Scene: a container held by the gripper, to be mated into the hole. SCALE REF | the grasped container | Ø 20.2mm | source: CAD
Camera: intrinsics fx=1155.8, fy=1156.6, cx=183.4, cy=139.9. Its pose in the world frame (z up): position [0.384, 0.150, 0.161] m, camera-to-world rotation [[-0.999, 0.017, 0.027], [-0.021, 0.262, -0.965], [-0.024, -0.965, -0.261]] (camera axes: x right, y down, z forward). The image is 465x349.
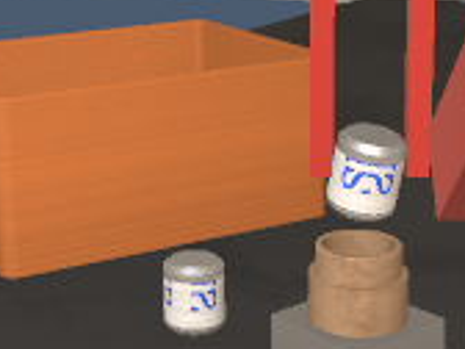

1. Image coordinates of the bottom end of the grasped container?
[358, 208]
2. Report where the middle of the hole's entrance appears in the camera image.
[358, 243]
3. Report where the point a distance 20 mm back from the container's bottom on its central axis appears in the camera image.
[371, 147]
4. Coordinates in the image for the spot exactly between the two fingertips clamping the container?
[368, 172]
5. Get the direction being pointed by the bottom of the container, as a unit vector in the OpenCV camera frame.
[-0.13, 0.90, 0.41]
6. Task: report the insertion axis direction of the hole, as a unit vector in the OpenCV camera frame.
[0.02, 0.96, 0.26]
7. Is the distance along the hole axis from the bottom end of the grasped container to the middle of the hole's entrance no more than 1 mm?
No
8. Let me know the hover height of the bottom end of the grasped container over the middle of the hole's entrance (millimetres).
10 mm
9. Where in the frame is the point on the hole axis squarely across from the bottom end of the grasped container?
[359, 210]
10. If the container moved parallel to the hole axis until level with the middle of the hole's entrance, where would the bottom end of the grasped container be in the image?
[358, 240]
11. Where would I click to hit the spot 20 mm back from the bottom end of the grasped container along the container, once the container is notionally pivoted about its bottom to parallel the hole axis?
[359, 143]
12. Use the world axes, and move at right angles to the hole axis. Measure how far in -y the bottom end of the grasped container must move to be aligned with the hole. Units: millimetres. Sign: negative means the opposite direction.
-2
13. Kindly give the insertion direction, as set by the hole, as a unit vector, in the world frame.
[0.00, 0.00, -1.00]
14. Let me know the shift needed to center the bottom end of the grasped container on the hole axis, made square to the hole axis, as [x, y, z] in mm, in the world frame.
[0.2, 2.4, 0.0]
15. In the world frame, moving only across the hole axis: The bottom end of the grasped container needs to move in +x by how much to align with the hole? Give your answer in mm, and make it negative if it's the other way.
0
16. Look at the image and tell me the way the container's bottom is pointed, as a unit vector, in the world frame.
[0.15, -0.15, -0.98]
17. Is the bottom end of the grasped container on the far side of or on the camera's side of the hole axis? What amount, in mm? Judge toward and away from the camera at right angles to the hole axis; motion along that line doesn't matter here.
Can't tell exactly from this view: somewhere between 3 mm to the camera's side and 8 mm to the far side. A closer look or another angle would help.
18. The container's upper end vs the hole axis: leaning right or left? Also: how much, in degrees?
Right, 9.9°
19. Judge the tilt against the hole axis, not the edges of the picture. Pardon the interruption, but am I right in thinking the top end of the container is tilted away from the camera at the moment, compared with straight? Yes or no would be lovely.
No
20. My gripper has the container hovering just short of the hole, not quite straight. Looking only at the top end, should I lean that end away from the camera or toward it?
Away from the camera.
